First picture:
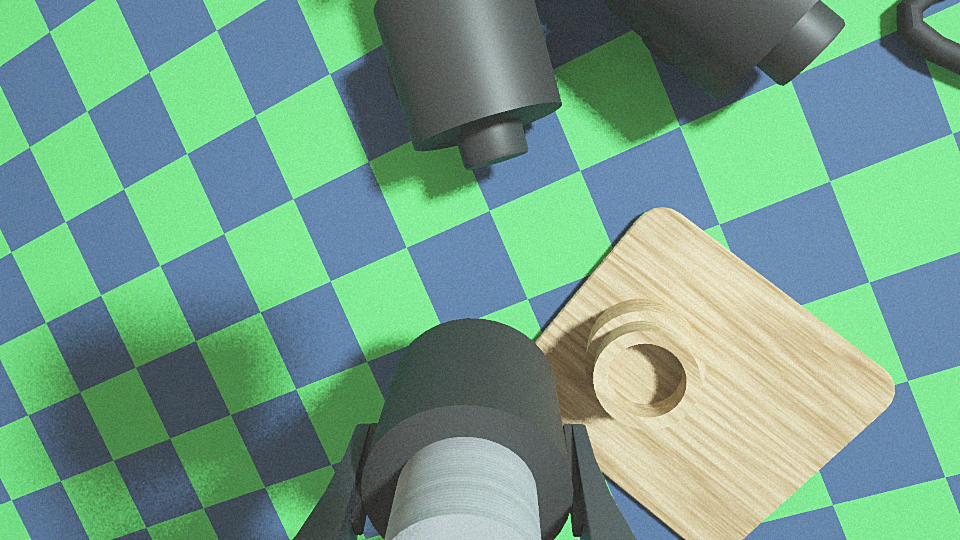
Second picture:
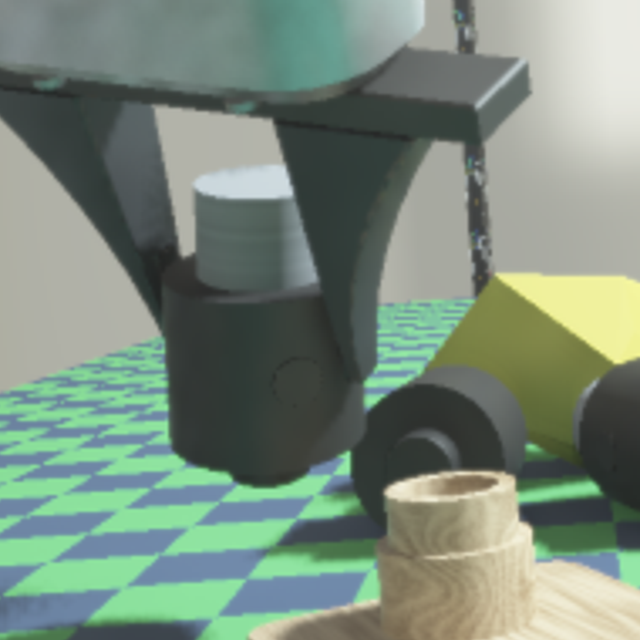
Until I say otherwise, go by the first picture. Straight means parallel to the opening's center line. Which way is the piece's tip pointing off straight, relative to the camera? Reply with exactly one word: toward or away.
toward
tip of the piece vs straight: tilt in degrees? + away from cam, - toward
-9°
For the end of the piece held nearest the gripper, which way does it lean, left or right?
right
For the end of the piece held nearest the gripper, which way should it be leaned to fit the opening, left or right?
left
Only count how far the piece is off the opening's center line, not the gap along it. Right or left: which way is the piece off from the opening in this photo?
It's off to the left.
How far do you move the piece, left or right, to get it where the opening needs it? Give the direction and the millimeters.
33 mm right
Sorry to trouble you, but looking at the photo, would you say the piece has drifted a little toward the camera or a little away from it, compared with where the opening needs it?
away
